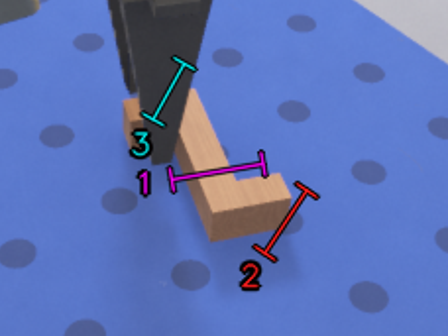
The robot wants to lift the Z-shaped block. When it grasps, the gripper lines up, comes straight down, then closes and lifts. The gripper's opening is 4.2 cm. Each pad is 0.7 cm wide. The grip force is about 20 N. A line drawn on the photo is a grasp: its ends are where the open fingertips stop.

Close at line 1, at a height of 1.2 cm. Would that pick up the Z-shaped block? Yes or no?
Yes
